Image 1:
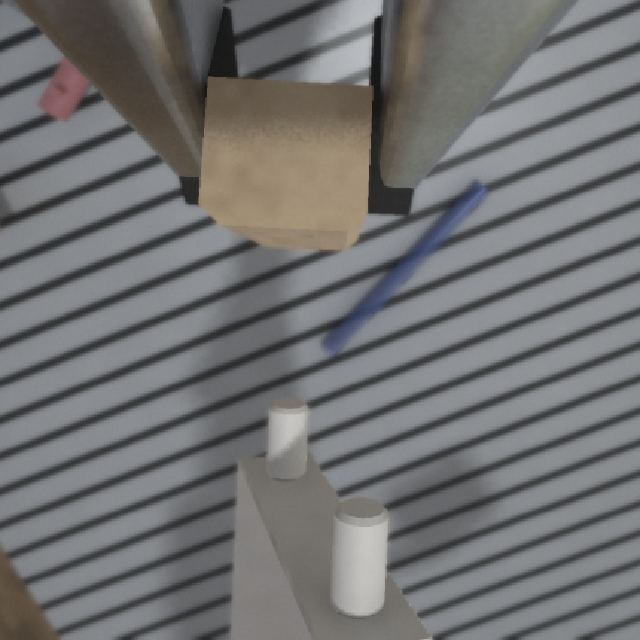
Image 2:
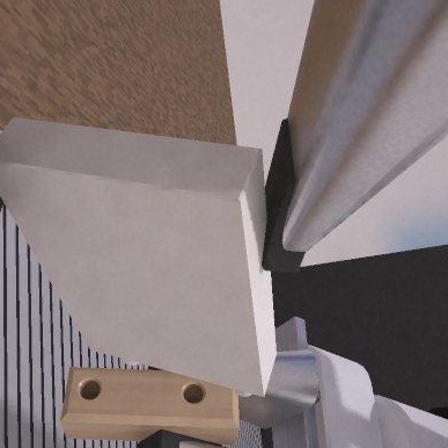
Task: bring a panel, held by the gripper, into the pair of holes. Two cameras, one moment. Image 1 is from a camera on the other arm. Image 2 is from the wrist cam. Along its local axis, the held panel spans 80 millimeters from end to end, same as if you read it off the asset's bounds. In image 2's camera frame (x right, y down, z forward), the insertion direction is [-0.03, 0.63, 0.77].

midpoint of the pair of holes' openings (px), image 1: (292, 242)
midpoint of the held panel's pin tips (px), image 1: (319, 446)
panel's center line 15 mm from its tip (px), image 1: (313, 560)
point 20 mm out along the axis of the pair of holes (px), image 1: (284, 376)
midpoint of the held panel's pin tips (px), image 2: (187, 371)
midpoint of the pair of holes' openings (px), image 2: (141, 390)
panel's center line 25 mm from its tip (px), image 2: (171, 324)
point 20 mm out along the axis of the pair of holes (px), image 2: (138, 361)
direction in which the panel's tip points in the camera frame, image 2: [0.15, 0.63, 0.76]
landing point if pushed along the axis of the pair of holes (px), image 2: (185, 410)
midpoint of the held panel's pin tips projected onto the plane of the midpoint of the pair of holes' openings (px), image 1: (330, 238)
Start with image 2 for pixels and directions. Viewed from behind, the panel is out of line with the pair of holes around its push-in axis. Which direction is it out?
Clockwise
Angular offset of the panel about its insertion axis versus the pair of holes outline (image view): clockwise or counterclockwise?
clockwise
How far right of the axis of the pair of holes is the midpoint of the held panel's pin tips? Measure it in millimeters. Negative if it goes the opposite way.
+13.6
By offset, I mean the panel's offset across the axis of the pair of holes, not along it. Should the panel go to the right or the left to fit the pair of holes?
It should go to the left.
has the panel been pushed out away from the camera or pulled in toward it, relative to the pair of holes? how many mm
pulled in toward the camera, 7.1 mm
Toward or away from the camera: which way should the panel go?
Away from the camera
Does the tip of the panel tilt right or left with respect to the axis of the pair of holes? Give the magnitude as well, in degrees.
10 degrees right
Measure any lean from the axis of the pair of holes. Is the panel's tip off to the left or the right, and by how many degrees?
The right, 10°
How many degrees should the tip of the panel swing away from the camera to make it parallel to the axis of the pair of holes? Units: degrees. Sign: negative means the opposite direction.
+1
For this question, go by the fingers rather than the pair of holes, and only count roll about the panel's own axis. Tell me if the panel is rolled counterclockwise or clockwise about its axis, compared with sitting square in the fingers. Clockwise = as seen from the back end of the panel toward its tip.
clockwise
